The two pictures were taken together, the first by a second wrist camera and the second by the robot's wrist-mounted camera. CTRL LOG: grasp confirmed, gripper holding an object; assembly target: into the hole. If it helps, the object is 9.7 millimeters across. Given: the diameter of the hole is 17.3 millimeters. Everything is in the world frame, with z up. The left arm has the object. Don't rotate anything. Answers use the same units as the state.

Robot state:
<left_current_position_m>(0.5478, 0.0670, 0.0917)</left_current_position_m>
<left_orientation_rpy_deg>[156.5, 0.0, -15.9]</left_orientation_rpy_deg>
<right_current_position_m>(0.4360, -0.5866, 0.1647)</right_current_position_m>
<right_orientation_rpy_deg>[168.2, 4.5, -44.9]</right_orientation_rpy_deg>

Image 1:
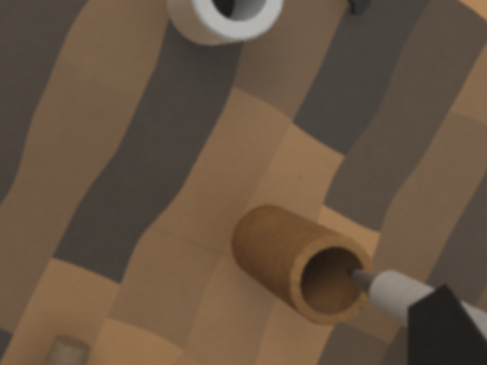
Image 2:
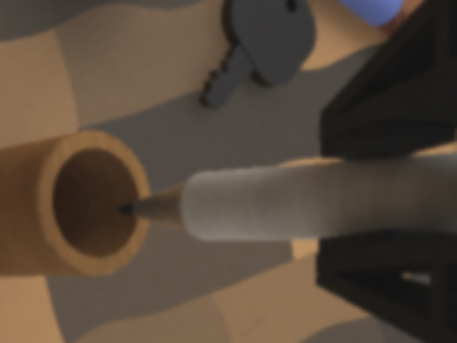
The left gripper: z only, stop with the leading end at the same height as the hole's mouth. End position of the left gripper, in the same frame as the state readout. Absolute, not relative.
(0.5478, 0.0670, 0.0915)
